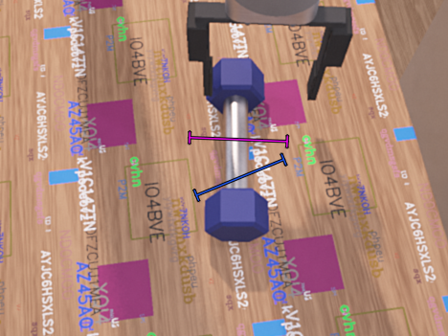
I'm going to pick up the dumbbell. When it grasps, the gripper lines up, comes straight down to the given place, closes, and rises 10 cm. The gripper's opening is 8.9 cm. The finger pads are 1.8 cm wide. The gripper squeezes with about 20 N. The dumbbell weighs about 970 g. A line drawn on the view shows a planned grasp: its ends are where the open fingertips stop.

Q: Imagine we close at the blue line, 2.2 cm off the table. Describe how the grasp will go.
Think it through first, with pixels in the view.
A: Open fingertips: [196, 195] and [283, 159]
Way in: clear.
The fingers overlap it by 1.5 cm from their tips.
Width at the pads: 3.2 cm
Once gripped, the pads press on it about 20° from head-on.
Weight: about 970 g
Center of mass: [235, 148], 3.2 cm horizontally from the middle of where it's gripped
That's more twist than the pads can resist.
Answer: It swings in the fingers, since they grip too far from its center of mass.
